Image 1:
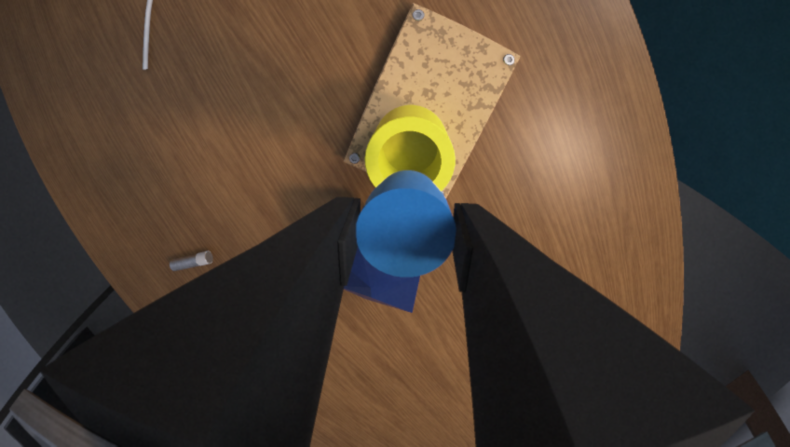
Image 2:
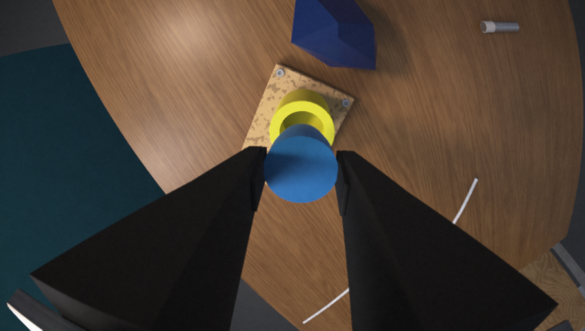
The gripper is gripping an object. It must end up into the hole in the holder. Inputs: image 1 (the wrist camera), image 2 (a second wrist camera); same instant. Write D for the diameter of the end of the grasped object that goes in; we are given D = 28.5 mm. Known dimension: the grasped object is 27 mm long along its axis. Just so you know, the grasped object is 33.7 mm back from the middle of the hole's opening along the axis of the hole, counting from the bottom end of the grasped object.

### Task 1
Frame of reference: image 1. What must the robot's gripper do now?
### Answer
Shift the object 0.005 m nearer to the camera. Then guide it straight in.
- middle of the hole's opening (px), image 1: (409, 161)
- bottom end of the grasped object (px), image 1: (407, 200)
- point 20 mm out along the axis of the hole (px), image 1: (409, 175)
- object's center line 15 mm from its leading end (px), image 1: (406, 217)
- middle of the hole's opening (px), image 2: (302, 133)
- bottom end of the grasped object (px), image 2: (301, 146)
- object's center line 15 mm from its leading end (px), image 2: (301, 158)
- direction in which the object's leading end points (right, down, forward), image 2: [0.05, -0.44, 0.89]
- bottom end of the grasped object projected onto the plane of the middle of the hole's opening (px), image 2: (302, 125)
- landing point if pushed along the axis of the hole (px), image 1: (408, 172)
